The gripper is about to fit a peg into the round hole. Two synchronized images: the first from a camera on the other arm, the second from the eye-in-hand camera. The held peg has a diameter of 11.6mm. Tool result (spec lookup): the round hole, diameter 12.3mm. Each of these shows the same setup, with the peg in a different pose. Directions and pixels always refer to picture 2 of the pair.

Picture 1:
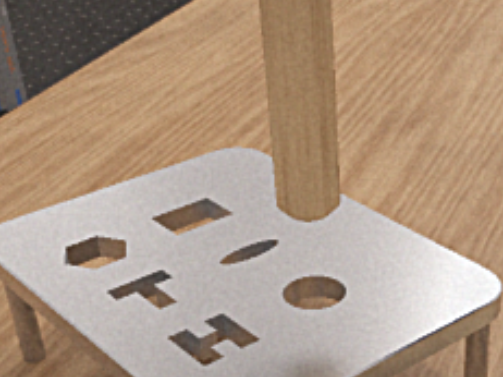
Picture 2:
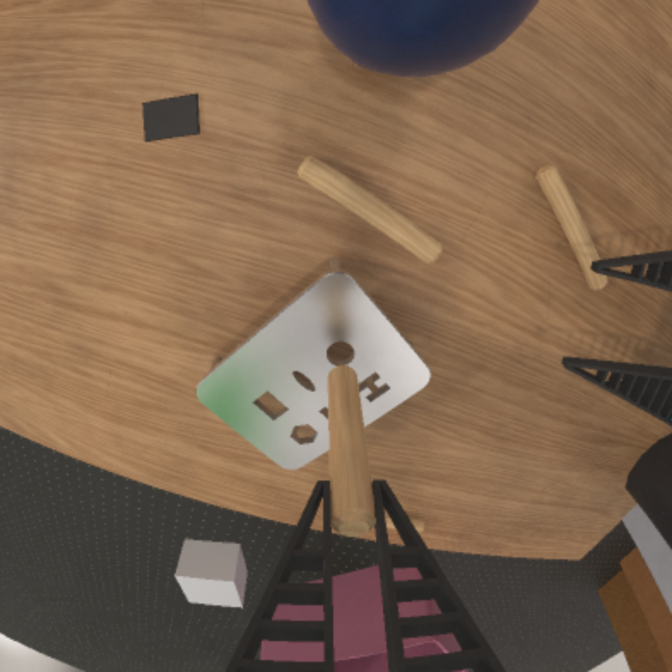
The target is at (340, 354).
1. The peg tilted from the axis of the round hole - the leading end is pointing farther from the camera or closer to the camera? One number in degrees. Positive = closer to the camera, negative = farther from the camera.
0

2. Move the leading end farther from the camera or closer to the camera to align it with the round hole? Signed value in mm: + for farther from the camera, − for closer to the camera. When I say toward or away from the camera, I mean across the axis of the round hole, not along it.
0.0
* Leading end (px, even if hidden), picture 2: (342, 375)
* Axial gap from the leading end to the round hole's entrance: 17.2 mm

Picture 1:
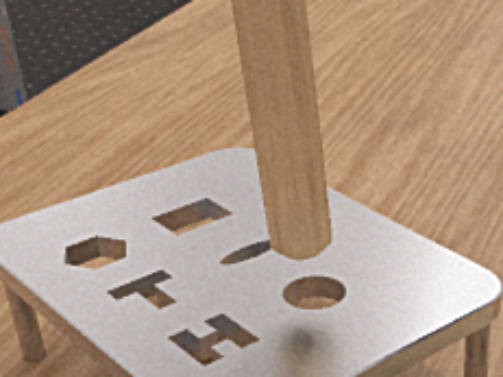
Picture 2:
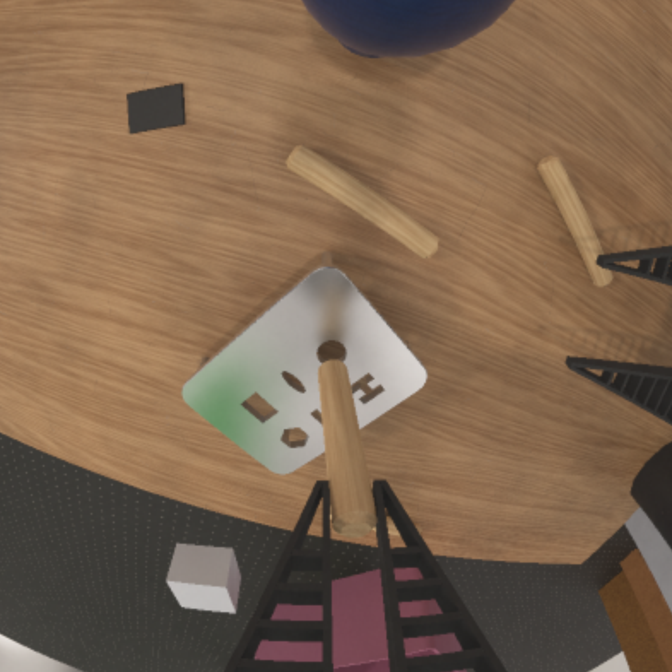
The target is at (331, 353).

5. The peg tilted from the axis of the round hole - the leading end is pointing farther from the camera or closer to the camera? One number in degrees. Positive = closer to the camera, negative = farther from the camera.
3

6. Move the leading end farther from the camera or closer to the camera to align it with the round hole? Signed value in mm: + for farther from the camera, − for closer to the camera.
-1.7
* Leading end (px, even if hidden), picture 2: (332, 369)
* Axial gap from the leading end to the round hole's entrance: 9.6 mm

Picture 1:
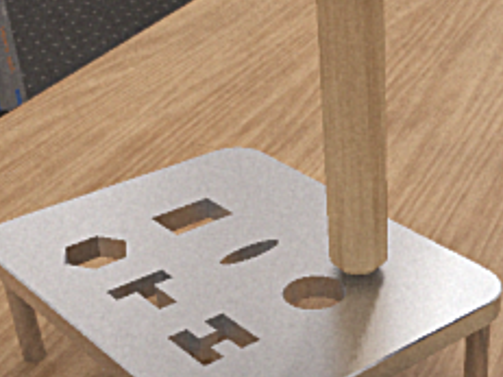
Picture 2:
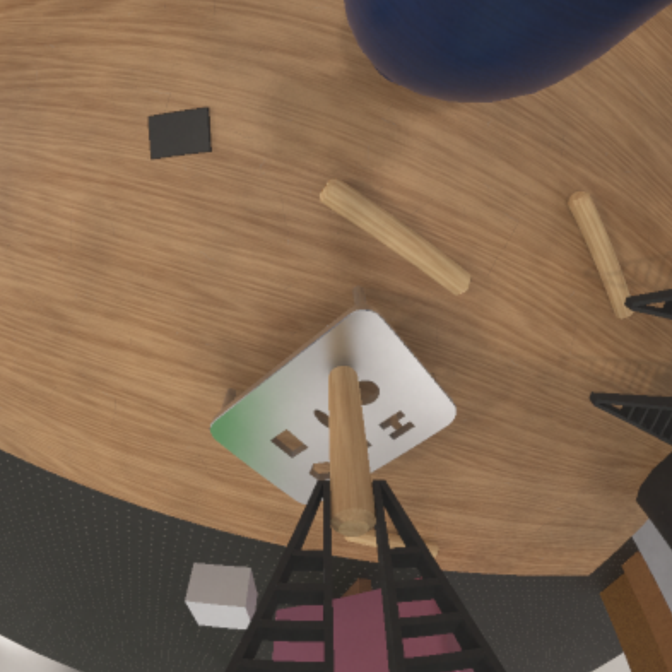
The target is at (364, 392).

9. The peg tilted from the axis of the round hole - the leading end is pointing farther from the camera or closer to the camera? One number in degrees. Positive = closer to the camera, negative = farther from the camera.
0

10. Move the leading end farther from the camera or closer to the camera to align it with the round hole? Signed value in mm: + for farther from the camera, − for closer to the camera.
9.7
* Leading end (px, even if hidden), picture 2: (342, 375)
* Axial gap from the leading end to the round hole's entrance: 0.5 mm
